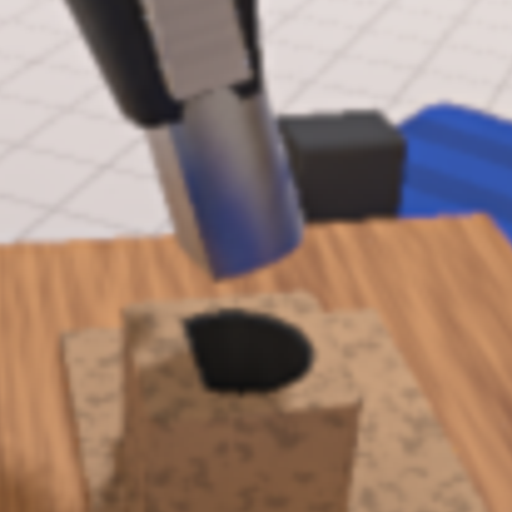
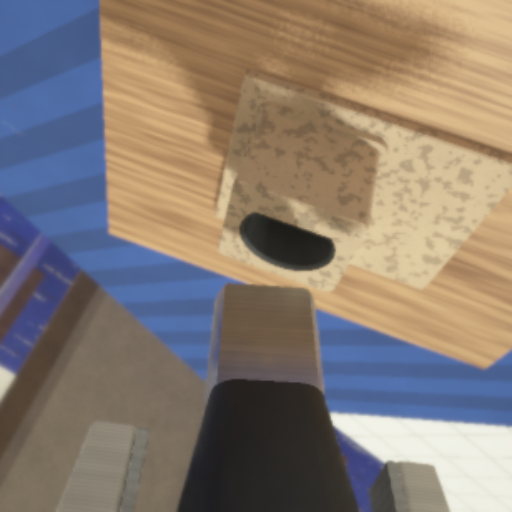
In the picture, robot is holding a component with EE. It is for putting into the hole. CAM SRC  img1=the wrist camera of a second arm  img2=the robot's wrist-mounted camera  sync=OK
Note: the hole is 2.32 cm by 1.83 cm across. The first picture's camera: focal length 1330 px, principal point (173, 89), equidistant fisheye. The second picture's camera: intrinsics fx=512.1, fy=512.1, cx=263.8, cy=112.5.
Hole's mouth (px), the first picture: (237, 350)
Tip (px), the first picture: (235, 252)
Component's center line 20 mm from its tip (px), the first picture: (200, 131)
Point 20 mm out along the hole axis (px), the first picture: (244, 242)
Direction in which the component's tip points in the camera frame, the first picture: [0.27, 0.94, 0.22]
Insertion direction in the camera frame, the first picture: [-0.03, 0.92, 0.39]
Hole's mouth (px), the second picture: (286, 241)
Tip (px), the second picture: (264, 304)
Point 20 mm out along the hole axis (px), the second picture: (265, 314)
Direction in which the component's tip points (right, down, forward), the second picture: [0.00, -0.48, 0.88]
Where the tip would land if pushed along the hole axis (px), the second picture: (284, 237)
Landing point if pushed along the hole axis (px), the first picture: (228, 354)
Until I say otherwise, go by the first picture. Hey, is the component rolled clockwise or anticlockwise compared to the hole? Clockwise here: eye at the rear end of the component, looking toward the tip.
Anticlockwise
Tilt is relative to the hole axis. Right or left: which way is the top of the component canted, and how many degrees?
Left, 18.1 degrees
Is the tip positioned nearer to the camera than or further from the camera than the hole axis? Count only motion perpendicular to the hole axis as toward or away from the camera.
Nearer
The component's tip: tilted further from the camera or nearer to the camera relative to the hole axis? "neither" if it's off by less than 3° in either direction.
Nearer
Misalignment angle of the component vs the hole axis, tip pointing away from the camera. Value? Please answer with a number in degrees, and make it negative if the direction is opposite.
-8.6
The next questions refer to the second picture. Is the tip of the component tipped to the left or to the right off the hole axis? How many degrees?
Left, 13.2°
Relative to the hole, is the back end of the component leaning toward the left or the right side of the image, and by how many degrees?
Toward the right side, 13.2 degrees
